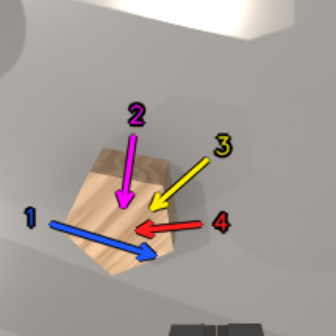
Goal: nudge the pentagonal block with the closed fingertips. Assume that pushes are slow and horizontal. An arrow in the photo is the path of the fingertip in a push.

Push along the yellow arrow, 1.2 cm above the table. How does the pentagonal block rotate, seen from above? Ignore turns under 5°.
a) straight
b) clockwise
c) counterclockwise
b
